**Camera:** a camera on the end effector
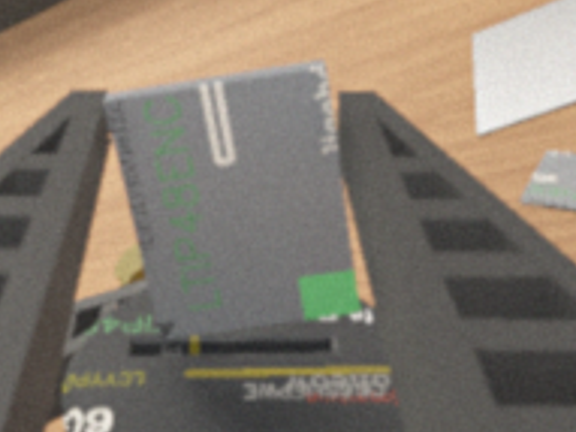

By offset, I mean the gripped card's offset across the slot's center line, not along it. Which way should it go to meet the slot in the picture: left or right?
Left

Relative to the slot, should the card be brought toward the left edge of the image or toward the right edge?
It should be brought toward the left edge.

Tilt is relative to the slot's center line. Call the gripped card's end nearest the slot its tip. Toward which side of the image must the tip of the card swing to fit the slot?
Left
